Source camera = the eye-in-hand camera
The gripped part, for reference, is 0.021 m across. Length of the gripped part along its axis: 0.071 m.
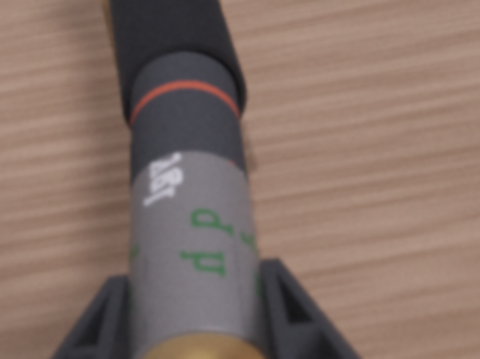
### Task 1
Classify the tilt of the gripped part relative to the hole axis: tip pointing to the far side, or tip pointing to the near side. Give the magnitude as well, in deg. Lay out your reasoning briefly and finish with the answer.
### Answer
If it were straight, the gripped part would be seen about 32° from end-on
It's seen about 34° from end-on
Its back end leans 34 - 32 = 2° to the far side, so its tip points to the near side
So: near side, 2 deg
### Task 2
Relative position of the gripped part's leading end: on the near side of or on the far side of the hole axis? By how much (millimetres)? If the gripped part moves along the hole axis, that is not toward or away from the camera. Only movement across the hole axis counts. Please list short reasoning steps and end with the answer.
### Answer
Tip at x=183, y=98, hole at x=184, y=101
Gap along the axis ≈ 1.0 mm
Pushed straight in, it lands at x=182, y=95
Its miss has a component of 6.6 px to the near side
Scale that way ≈ 4.33 px/mm
Offset = 6.6 / 4.33 = 1.5 mm
So: near side, 1.5 mm
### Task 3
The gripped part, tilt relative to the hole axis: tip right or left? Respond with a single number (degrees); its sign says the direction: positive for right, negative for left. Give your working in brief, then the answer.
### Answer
Tip at x=183, y=98
50 mm back along its center line: x=195, y=277
If it were straight, that would be at x=220, y=268
The difference has a component of 27.1 px left
At about 6.31 px/mm, that's 27.1 / 6.31 = 4.3 mm
Its back end leans asin(4.3 / 50) = 5° that way, so its tip points right
So: +5
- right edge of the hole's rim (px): x=240, y=89
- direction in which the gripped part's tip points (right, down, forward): [-0.04, -0.74, 0.67]
